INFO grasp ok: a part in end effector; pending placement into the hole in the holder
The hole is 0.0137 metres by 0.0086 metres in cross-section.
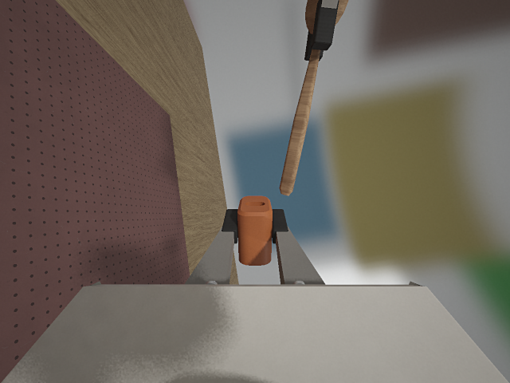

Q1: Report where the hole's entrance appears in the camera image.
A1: [255, 203]
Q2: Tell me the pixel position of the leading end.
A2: [284, 194]
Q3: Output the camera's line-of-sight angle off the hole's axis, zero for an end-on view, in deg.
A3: 70.8
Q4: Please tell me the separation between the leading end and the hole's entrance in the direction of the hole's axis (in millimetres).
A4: 1.7
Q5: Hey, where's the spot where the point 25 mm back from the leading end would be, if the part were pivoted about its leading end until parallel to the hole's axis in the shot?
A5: [286, 161]
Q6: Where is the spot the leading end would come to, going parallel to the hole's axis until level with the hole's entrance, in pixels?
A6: [284, 196]
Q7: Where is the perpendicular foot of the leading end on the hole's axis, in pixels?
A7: [255, 201]
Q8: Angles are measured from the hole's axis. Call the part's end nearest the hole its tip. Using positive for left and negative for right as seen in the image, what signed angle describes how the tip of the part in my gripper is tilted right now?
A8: 10.1°
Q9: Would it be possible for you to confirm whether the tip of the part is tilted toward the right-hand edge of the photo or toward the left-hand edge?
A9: It is tilted toward the left-hand edge.
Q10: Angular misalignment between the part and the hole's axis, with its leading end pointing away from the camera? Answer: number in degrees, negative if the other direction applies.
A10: -6.2
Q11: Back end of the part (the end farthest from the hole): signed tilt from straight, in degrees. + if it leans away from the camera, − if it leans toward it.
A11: 6.2°
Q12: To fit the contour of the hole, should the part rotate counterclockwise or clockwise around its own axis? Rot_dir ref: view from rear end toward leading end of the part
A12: Counterclockwise
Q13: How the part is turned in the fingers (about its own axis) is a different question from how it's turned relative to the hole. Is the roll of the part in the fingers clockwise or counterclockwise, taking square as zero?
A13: Clockwise
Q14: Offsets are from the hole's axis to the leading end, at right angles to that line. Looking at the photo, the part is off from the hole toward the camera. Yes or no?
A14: No
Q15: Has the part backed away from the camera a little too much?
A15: Yes
